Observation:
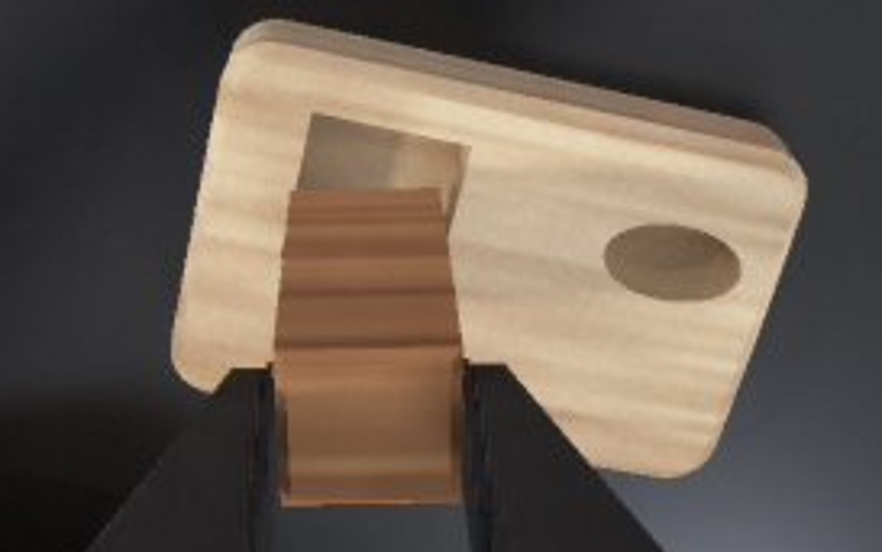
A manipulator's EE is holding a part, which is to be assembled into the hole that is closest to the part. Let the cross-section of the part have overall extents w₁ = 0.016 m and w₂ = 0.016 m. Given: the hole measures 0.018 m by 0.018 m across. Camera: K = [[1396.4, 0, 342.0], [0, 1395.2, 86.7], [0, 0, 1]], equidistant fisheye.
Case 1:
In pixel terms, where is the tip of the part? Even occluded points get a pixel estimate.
(366, 252)
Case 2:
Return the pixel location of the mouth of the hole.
(374, 203)
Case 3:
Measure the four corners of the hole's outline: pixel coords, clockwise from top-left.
(312, 112), (472, 146), (434, 289), (280, 257)
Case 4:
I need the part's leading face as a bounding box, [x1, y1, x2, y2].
[300, 192, 429, 310]
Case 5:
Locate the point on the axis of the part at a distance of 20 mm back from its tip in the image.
(367, 340)
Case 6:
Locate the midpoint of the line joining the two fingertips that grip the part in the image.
(368, 398)
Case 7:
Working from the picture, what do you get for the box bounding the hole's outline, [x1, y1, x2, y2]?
[280, 112, 472, 289]
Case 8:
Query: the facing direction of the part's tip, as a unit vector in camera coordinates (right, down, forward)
[0.01, -0.32, 0.95]
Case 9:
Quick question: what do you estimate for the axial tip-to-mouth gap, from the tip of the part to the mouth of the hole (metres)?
0.005
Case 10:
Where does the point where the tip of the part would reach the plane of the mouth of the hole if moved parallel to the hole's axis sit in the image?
(366, 234)
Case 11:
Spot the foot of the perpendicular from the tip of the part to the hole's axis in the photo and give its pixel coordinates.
(374, 220)
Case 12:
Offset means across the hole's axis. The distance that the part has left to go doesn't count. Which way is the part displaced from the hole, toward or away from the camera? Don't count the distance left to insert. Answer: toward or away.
away
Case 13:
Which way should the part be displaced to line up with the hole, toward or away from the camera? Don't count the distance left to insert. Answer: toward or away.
toward
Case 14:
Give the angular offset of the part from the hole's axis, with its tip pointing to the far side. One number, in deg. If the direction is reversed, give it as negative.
0
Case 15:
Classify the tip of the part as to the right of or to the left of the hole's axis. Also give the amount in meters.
0.001 m left
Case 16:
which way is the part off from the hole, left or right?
left
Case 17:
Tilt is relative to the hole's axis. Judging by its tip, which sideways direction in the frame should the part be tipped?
Right
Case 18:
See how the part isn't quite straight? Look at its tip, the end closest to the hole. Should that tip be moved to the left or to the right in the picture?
Right
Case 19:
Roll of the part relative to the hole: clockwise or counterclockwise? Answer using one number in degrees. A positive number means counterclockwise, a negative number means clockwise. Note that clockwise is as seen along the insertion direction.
13
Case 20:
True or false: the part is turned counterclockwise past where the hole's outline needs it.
True
